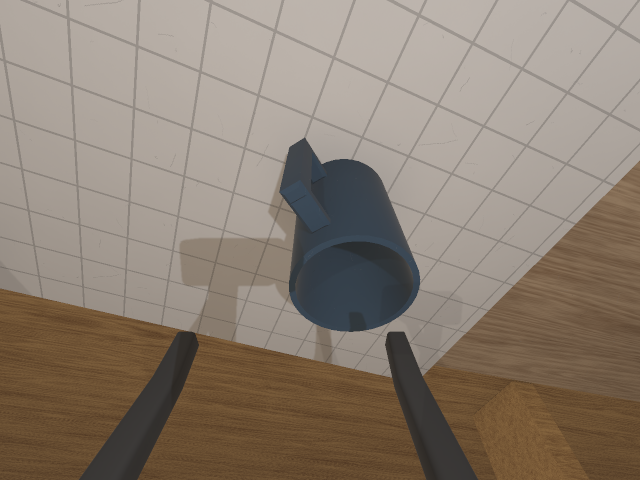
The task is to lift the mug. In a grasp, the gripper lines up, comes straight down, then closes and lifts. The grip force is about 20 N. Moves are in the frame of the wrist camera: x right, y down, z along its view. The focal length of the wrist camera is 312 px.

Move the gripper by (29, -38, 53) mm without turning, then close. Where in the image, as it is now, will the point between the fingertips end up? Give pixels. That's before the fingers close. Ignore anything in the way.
(351, 243)

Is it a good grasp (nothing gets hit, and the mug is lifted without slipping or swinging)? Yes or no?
Yes

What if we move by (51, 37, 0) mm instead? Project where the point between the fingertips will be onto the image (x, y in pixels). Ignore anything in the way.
(418, 430)

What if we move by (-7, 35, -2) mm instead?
(274, 428)

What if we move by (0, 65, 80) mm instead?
(302, 399)

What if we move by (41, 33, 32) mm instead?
(379, 384)
